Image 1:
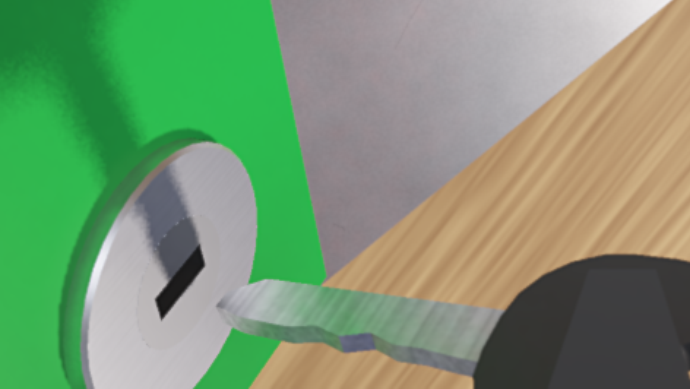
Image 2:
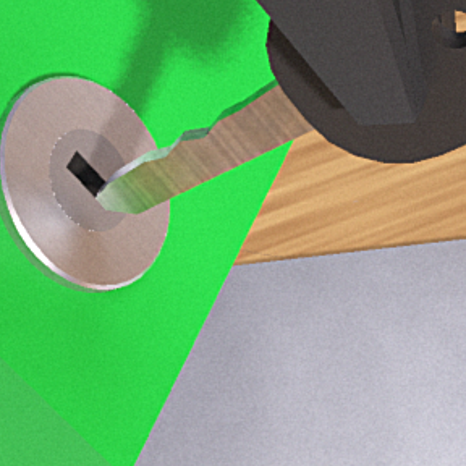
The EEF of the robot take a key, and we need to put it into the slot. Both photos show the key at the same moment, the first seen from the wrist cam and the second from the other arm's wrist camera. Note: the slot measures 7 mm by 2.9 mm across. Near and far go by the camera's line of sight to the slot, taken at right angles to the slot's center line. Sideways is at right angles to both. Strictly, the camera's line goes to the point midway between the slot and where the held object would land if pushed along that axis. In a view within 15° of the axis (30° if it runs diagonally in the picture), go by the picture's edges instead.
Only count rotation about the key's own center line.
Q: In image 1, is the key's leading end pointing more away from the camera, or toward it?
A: Away
